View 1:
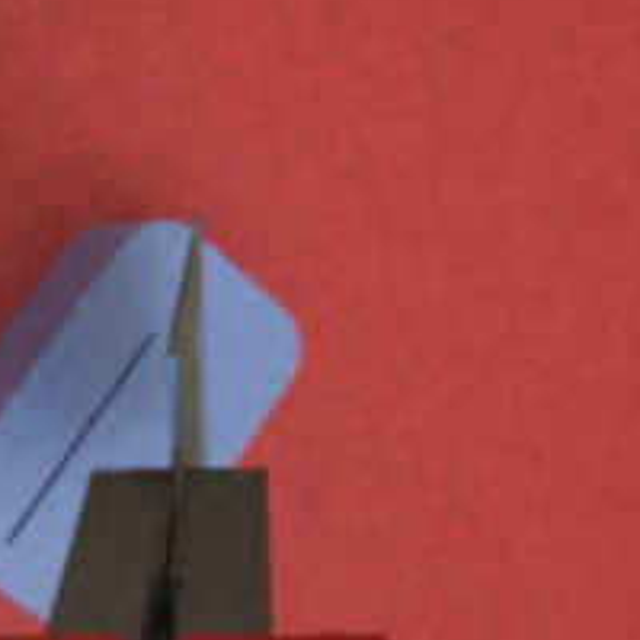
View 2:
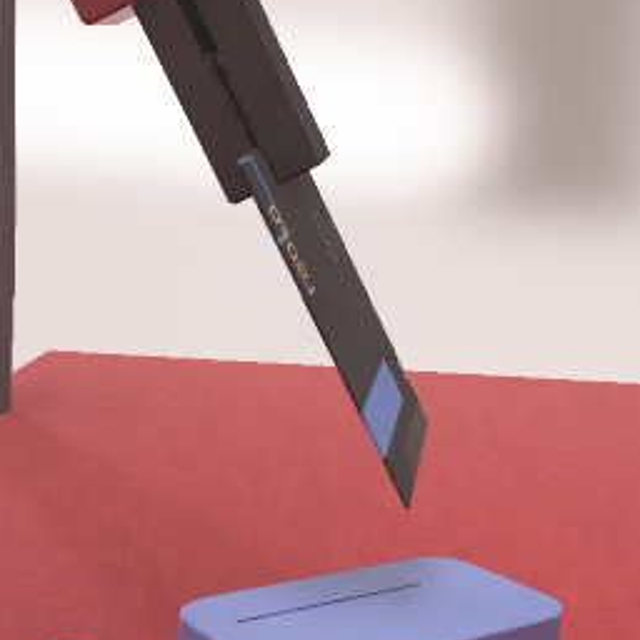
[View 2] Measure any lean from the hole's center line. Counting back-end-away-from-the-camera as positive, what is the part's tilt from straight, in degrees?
-9 degrees

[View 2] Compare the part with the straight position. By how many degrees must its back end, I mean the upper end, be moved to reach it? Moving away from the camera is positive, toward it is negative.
+9°

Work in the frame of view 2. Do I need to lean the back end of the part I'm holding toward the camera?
No.

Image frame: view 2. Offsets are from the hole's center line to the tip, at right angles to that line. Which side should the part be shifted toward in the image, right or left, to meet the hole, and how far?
Left, 17.9 mm

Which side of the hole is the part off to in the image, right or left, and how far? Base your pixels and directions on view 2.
Right, 17.9 mm

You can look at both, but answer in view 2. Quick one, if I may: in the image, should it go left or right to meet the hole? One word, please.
left

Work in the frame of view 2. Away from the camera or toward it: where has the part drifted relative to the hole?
Away from it

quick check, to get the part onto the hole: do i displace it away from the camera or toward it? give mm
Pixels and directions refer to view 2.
toward the camera, 17.2 mm

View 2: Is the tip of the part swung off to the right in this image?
Yes.

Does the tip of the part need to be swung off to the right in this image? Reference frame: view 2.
No.

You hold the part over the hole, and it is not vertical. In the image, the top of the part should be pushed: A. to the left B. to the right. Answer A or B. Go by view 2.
B

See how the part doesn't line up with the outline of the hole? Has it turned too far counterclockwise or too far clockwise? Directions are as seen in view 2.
counterclockwise

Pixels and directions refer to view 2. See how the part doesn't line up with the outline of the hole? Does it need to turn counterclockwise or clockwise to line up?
clockwise

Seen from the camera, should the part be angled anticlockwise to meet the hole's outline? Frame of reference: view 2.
No
